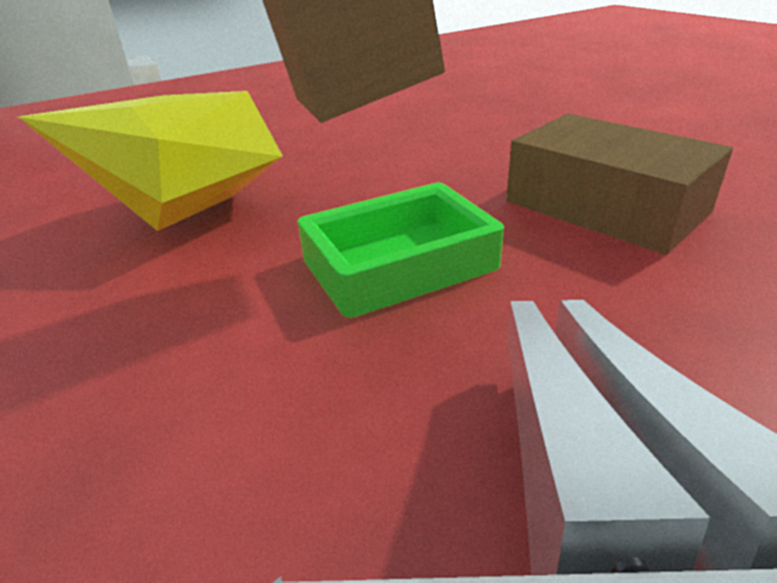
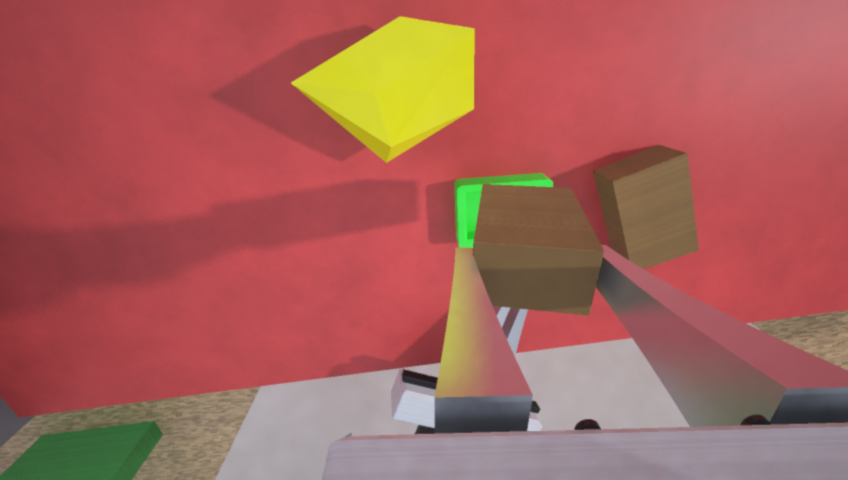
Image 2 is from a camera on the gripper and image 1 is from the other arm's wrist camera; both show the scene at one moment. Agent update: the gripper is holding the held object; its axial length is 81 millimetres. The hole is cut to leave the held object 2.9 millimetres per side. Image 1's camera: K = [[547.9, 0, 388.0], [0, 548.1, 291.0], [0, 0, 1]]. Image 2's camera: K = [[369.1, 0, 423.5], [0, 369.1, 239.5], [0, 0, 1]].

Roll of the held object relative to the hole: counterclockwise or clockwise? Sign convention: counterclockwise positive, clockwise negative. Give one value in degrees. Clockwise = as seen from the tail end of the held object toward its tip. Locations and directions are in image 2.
-3
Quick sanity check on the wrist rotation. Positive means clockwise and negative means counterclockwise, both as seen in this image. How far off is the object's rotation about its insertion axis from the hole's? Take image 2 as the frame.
3°
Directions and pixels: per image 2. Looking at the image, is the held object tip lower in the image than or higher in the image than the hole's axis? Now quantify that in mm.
higher, 22.0 mm
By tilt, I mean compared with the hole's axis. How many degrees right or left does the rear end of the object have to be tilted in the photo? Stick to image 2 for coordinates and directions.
12° right.
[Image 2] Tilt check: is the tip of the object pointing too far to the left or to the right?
right
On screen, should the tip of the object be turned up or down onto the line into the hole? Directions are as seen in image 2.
down
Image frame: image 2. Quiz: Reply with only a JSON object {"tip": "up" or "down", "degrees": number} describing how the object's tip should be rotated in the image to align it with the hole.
{"tip": "down", "degrees": 2}
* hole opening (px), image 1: [397, 222]
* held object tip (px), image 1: [368, 87]
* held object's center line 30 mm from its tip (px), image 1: [347, 3]
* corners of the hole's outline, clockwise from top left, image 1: [316, 220], [435, 189], [482, 223], [351, 262]
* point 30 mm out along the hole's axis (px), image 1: [395, 150]
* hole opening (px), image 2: [504, 215]
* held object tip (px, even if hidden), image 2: [523, 210]
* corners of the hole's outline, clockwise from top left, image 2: [466, 194], [543, 189], [540, 235], [467, 240]
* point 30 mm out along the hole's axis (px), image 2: [513, 231]
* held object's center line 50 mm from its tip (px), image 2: [527, 247]
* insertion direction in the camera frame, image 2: [-0.02, -0.42, 0.91]
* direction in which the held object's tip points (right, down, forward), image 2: [0.19, -0.43, 0.88]
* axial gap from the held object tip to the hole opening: 48.3 mm
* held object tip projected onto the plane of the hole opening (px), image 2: [505, 187]
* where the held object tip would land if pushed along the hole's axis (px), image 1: [376, 201]
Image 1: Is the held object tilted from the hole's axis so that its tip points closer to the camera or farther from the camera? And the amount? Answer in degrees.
farther, 6°
